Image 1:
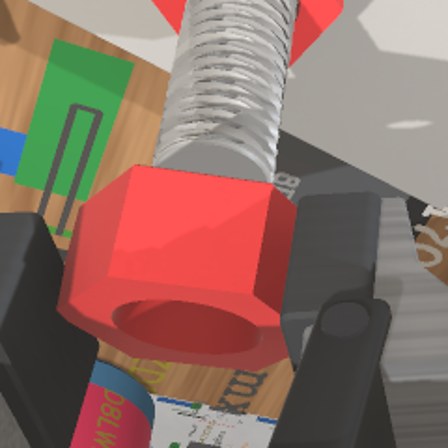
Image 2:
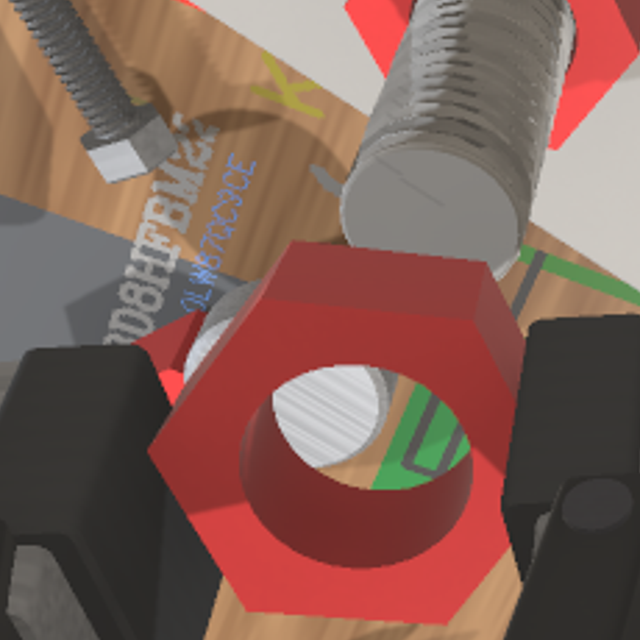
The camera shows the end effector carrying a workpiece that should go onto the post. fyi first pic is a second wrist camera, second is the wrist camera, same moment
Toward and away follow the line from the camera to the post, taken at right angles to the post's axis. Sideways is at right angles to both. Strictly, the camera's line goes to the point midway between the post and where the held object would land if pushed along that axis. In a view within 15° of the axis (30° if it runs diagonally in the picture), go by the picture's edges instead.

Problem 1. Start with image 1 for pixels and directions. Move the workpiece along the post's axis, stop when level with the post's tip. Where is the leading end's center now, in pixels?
(223, 139)
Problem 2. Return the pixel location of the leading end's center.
(209, 222)
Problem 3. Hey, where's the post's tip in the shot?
(211, 182)
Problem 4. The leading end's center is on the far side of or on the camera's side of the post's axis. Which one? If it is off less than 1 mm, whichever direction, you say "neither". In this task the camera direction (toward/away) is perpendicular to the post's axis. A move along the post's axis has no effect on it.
Camera's side
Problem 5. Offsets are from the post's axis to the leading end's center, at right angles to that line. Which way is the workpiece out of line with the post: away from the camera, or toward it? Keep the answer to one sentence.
It is out of line toward the camera.
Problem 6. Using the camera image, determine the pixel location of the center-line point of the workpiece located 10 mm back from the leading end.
(193, 299)
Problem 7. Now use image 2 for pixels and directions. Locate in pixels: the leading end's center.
(380, 397)
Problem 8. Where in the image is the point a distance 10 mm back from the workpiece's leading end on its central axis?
(363, 449)
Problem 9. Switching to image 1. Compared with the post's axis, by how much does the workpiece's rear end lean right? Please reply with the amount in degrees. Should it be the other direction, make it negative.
-1
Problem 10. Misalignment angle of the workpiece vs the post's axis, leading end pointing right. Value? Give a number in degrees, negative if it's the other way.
+1
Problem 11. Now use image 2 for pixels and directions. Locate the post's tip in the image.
(431, 224)
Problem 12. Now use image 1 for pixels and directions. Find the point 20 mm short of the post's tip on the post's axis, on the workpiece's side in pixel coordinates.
(190, 305)
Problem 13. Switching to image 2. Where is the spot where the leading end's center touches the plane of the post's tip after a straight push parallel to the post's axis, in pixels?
(410, 302)
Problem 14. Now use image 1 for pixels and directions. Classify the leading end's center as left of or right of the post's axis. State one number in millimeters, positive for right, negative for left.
+0.6
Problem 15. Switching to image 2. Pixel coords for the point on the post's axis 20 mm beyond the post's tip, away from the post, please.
(387, 362)
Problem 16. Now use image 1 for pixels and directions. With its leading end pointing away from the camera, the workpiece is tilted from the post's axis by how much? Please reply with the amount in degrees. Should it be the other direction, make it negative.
-15
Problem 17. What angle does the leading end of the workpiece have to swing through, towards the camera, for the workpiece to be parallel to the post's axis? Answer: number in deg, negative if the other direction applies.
-15
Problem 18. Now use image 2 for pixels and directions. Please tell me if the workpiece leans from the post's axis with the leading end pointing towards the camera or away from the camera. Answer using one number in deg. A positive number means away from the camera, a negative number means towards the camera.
+15
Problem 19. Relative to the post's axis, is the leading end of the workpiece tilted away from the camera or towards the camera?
Away
